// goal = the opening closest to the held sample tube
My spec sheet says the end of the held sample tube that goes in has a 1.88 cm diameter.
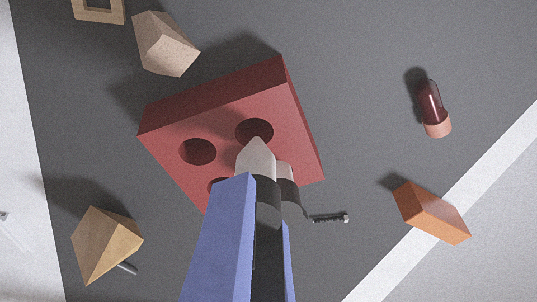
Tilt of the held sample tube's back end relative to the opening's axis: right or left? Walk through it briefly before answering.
Leading end at (256, 139)
20 mm back along its center line: (255, 166)
If it were straight, that would be at (259, 168)
The difference has a component of 3.1 px left
At about 2.14 px/mm, that's 3.1 / 2.14 = 1.4 mm
Its back end leans asin(1.4 / 20) = 4° that way, so its leading end points right
Answer: Left

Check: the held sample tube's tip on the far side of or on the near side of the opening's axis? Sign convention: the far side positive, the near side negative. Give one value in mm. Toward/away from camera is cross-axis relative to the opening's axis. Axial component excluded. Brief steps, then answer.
Leading end at (256, 139), opening at (254, 133)
Gap along the axis ≈ 0.4 mm
Pushed straight in, it lands at (256, 139)
Its miss has a component of 6.3 px to the far side
Scale that way ≈ 1.5 px/mm
Offset = 6.3 / 1.5 = 4.2 mm
Answer: +4.2

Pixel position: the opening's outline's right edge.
(273, 131)

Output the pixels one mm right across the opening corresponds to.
2.0

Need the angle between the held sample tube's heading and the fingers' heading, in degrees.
0

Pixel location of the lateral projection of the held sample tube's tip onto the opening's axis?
(254, 133)

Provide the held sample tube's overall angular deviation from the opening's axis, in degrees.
6
